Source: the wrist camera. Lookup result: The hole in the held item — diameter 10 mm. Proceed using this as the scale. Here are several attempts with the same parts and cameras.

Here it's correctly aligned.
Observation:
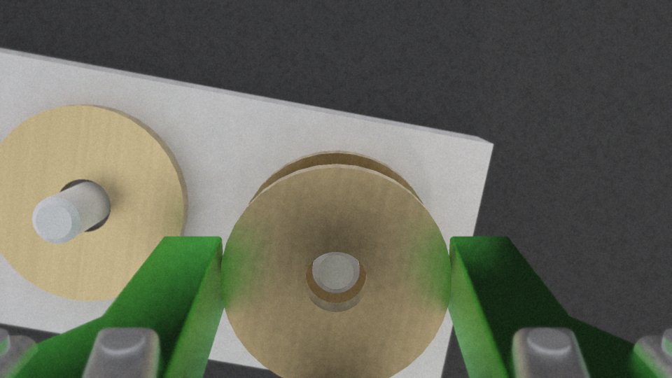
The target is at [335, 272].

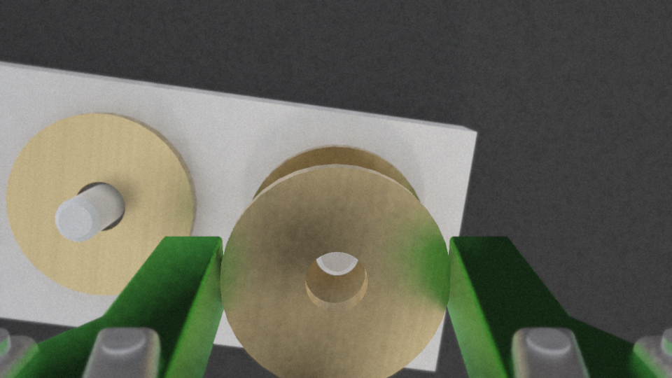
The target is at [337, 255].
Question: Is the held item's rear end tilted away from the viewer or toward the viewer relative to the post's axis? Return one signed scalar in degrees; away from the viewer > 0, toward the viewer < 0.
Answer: 0
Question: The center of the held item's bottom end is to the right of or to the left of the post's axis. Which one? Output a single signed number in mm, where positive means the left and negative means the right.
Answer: 0.6
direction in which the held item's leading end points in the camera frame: [-0.06, -0.17, 0.98]

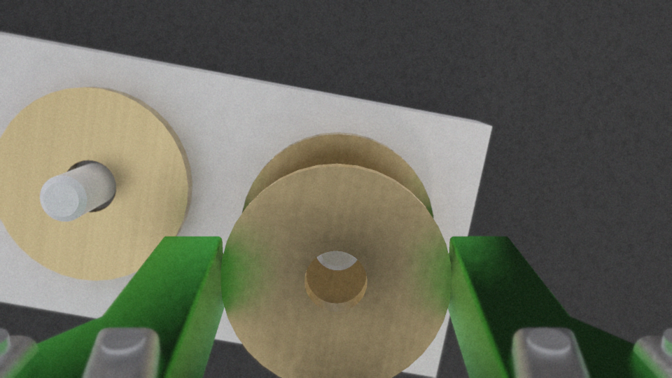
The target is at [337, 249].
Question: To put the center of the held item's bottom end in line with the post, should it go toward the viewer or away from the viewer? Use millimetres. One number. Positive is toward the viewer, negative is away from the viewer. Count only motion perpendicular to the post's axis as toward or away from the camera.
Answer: 3.2
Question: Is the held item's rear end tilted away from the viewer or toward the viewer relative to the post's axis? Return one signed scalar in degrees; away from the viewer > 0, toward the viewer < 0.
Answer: -2
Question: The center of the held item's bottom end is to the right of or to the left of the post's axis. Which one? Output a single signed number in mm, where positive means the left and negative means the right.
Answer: 0.3
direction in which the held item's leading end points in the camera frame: [0.02, -0.14, 0.99]

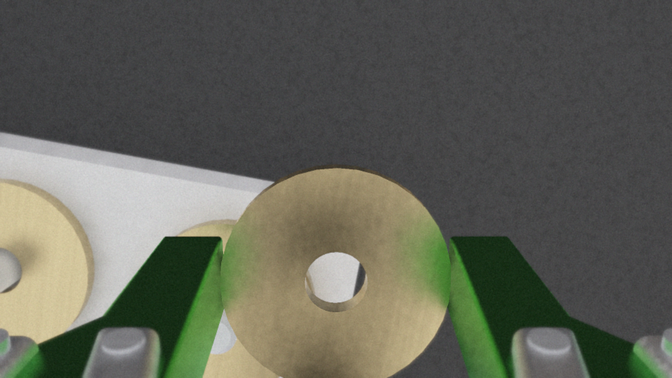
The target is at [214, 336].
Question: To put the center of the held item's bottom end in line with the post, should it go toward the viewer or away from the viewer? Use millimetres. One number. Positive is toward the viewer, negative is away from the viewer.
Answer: -21.4
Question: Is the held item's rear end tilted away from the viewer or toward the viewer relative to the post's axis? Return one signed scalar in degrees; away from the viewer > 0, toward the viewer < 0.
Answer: -1
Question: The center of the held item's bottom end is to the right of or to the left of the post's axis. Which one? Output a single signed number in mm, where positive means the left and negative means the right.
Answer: -17.7
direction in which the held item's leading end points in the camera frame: [-0.03, -0.19, 0.98]

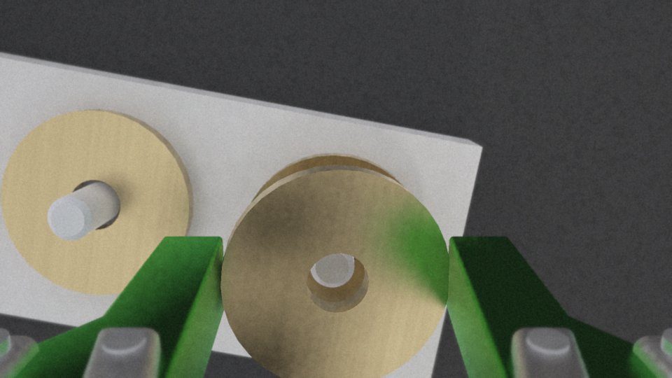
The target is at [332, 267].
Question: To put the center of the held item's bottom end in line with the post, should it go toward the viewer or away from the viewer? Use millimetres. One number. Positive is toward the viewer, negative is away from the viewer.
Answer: -1.4
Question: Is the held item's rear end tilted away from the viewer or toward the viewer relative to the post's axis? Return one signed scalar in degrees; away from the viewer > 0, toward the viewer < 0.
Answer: 3
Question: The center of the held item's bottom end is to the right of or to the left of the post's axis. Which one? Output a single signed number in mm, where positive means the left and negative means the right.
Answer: -0.5
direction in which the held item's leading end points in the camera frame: [-0.11, -0.22, 0.97]

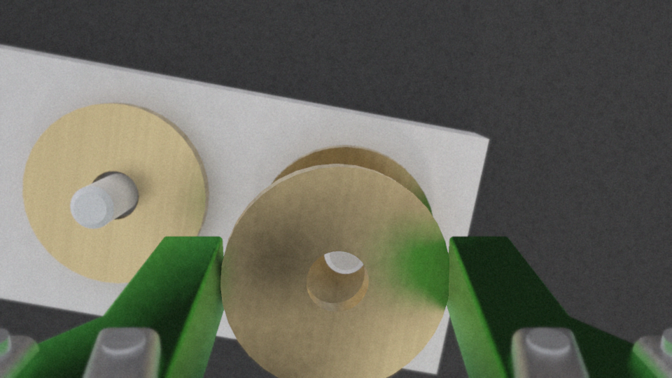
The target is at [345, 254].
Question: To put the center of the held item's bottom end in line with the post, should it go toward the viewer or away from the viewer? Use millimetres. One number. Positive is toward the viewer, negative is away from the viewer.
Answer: -0.2
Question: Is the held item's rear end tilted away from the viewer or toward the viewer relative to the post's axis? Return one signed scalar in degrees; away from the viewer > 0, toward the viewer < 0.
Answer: -1
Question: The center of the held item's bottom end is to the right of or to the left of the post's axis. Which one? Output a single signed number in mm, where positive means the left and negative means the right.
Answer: 2.0
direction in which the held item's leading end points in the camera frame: [-0.11, -0.15, 0.98]

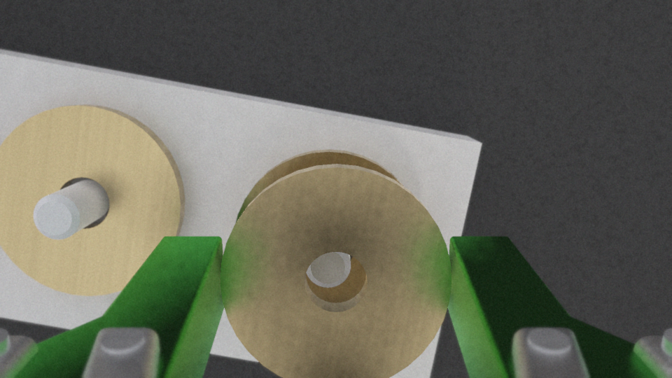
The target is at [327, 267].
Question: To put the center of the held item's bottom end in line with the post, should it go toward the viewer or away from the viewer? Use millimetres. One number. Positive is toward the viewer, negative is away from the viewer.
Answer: -0.2
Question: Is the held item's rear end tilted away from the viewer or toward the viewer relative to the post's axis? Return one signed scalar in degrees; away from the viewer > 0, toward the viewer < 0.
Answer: 0
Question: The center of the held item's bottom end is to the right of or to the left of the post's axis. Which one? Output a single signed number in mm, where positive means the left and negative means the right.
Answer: -1.4
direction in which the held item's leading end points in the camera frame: [0.00, -0.17, 0.99]

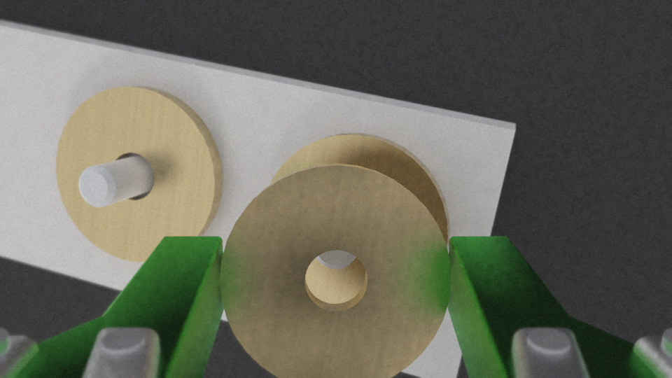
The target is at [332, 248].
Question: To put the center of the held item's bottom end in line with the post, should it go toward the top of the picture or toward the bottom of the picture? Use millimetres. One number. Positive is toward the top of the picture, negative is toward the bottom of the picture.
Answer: 2.8
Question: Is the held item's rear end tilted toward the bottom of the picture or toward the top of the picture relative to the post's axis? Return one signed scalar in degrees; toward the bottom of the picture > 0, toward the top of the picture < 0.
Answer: -4
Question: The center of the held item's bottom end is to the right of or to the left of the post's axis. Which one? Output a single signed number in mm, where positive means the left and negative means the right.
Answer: -1.9
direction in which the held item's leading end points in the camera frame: [-0.03, -0.12, 0.99]
